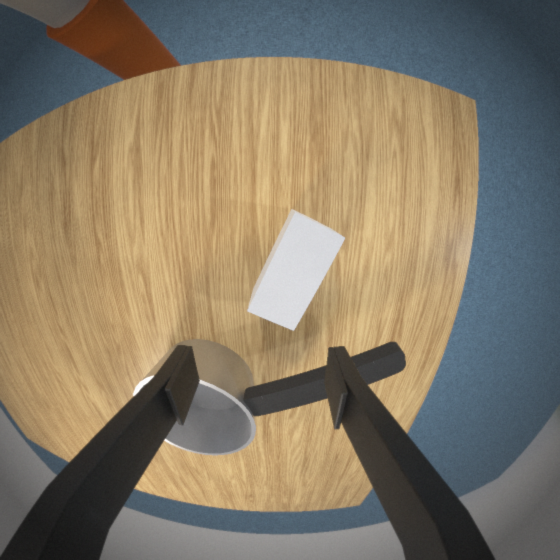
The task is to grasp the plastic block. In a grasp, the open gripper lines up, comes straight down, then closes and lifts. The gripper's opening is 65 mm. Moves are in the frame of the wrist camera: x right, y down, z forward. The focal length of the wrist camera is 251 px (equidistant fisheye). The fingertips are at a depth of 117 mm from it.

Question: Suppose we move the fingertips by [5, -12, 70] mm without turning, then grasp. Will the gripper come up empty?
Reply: Yes

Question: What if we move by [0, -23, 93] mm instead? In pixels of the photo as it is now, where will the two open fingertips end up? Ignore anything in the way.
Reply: [230, 303] and [306, 303]

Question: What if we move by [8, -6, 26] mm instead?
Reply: [222, 342] and [331, 341]
